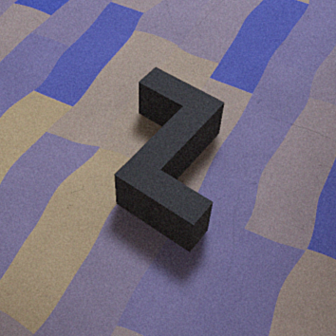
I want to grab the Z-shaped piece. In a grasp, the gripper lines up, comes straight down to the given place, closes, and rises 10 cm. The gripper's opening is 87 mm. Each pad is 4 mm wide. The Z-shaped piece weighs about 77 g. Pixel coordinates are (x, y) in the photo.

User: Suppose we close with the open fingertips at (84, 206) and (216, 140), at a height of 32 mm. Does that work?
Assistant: No.
